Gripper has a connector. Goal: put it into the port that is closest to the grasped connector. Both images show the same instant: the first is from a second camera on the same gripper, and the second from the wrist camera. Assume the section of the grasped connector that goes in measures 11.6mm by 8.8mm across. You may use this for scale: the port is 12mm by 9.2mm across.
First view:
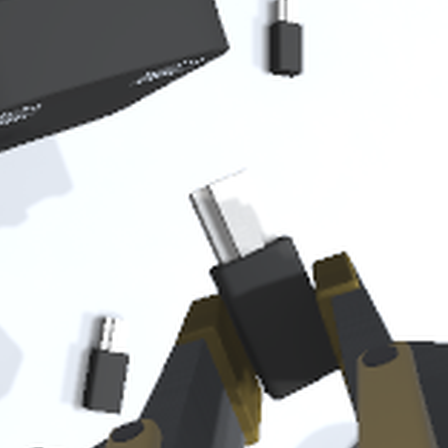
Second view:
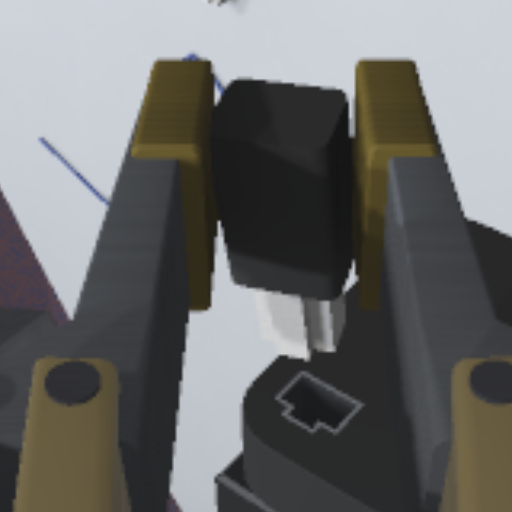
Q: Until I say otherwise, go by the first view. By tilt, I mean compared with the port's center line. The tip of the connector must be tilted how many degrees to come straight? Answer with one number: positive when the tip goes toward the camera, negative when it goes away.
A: +5°
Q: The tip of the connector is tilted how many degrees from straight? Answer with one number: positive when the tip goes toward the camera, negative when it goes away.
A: -5°
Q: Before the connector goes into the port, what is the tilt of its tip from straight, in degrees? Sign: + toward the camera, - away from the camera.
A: -5°
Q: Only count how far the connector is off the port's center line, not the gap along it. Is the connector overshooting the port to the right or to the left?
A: right
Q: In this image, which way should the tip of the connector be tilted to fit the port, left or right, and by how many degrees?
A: Right, 6 degrees
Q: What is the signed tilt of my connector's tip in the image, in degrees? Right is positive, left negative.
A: -6°
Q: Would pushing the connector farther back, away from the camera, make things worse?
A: No
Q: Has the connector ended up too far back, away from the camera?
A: No
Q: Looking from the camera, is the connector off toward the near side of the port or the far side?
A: Near side
